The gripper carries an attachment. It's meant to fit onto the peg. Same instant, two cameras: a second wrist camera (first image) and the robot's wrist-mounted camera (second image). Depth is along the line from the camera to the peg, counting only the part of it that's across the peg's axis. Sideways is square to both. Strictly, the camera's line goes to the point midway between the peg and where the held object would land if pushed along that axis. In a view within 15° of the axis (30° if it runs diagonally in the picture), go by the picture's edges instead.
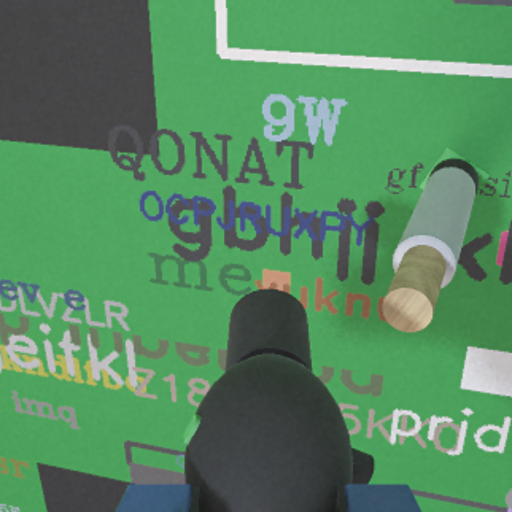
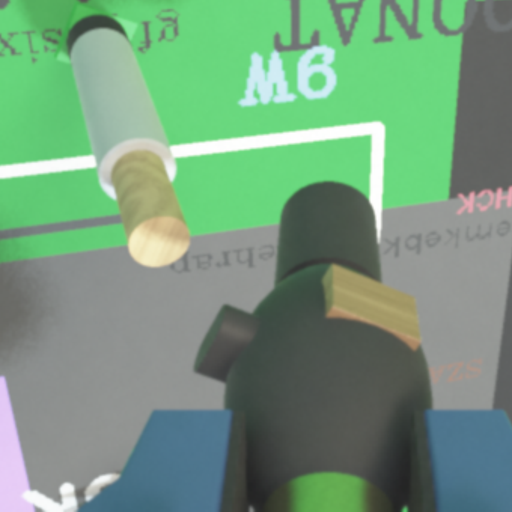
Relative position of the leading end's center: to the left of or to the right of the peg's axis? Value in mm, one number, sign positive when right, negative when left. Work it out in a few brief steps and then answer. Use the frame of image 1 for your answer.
Leading end at (268, 321), peg at (407, 310)
Gap along the axis ≈ 8.9 mm
Pushed straight on, it lands at (281, 302)
Its miss has a component of 114.0 px left
Scale that way ≈ 4.51 px/mm
Offset = 114.0 / 4.51 = 25.3 mm
Answer: -25.3
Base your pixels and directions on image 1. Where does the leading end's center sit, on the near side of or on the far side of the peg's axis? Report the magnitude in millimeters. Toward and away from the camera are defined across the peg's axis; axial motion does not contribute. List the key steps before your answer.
Image 1: leading end at (268, 321), peg at (407, 310)
Image 2: leading end at (328, 221), peg at (159, 241)
Let g be the gap along the axis, d the offset away from image 1's camera, and s the offset to the right in image 1
s ≈ -25.3 mm
In image 1 it looks 12.7 mm out along the axis: 0.5 g + 0.85 d + 0.14 s = 12.7
In image 2 it looks 5.8 mm out along the axis: 0.61 g - 0.69 d - 0.39 s = 5.8
Solving: g = 9.0 mm, d = 13.8 mm
Answer: 13.8 mm to the far side
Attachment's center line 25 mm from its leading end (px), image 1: (268, 394)
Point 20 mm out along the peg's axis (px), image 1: (389, 359)
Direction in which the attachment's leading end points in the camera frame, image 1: [0.00, -0.48, 0.88]
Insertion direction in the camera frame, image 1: [0.34, -0.41, 0.84]
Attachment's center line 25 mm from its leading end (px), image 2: (328, 314)
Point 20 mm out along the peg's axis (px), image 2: (182, 315)
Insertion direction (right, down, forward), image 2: [-0.34, -0.48, 0.81]
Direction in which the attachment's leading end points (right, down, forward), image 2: [0.00, -0.48, 0.88]
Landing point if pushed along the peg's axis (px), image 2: (311, 193)
